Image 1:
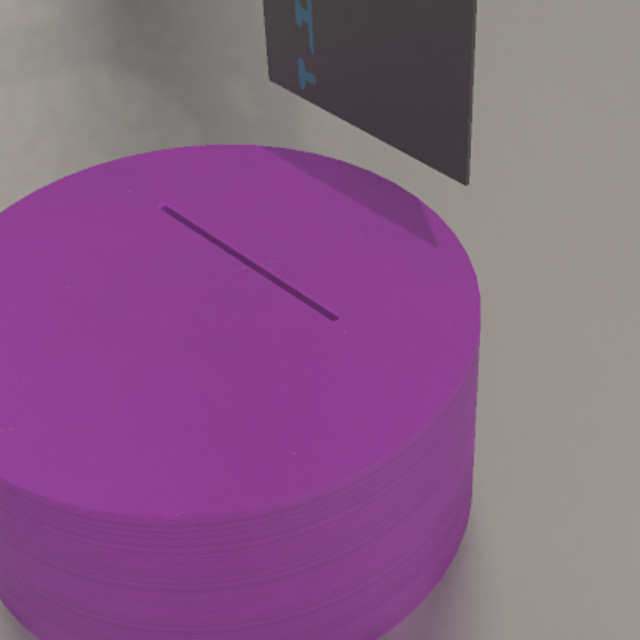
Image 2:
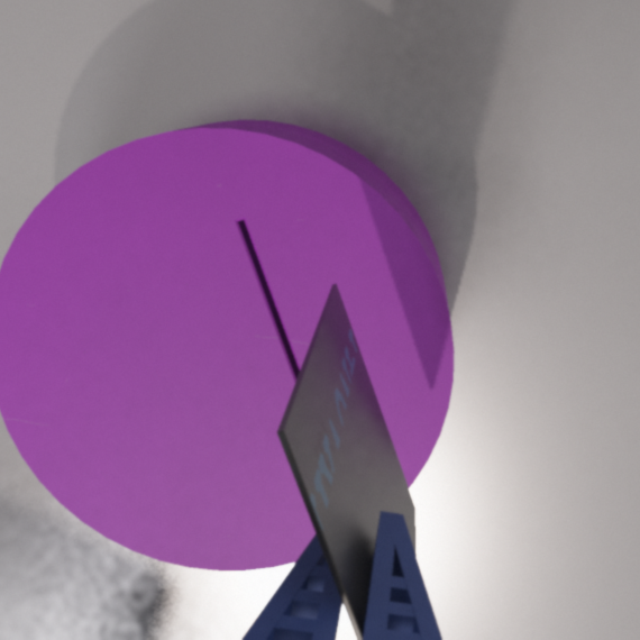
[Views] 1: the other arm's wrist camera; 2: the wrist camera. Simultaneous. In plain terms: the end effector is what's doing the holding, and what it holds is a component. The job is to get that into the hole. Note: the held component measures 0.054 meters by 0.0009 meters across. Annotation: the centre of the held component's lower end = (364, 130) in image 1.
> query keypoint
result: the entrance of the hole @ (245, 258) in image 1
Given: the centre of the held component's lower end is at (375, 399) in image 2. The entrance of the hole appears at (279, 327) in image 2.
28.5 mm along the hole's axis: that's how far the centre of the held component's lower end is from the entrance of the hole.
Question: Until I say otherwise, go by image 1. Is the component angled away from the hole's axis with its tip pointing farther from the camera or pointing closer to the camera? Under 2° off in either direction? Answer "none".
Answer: none
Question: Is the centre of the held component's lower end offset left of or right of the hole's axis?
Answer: Right
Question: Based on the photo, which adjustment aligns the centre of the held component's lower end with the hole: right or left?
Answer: Left
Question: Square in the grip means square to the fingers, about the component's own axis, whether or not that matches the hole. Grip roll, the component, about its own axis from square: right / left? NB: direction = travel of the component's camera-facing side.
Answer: Right
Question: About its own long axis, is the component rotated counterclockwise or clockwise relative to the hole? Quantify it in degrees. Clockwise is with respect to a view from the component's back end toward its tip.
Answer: 0°
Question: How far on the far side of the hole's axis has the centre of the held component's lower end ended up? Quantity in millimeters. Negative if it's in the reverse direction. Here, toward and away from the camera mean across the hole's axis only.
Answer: 1.5
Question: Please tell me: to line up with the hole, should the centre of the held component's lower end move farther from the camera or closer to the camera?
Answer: Closer
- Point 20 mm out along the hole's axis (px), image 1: (236, 179)
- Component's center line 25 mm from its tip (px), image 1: (361, 12)
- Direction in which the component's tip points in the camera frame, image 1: [0.03, 0.70, 0.72]
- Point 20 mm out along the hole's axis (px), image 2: (267, 350)
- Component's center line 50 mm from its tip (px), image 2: (365, 499)
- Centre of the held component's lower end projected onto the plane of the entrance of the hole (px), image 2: (379, 361)
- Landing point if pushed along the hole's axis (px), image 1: (367, 246)
